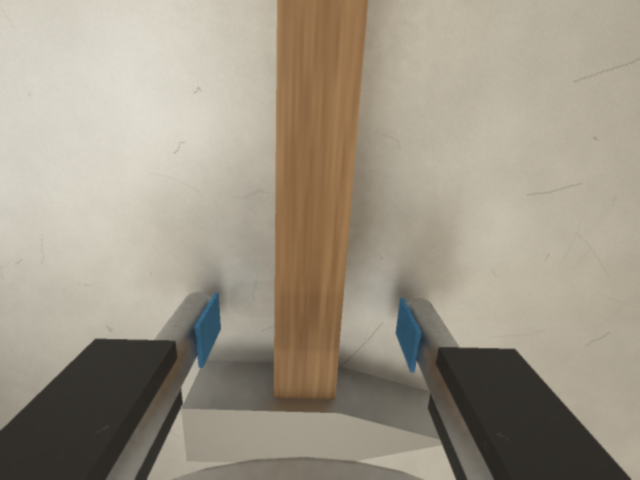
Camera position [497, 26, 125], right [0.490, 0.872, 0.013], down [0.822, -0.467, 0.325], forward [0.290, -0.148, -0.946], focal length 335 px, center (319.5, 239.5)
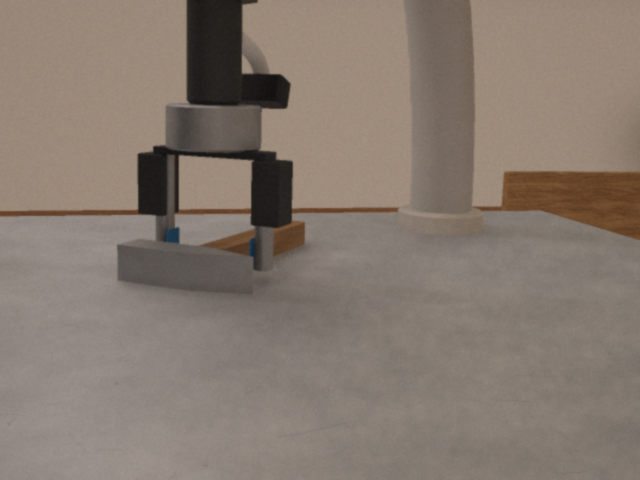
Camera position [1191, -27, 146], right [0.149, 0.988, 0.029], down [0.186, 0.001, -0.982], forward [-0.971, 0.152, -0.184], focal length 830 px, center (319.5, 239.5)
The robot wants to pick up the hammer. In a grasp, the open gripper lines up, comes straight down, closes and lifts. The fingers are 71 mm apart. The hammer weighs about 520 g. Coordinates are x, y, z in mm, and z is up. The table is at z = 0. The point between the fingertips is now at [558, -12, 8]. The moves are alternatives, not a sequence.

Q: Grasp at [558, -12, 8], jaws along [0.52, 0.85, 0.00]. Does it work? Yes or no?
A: Yes

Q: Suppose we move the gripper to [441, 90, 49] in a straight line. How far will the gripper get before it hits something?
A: All the way

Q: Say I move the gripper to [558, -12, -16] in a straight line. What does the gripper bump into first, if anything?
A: The table
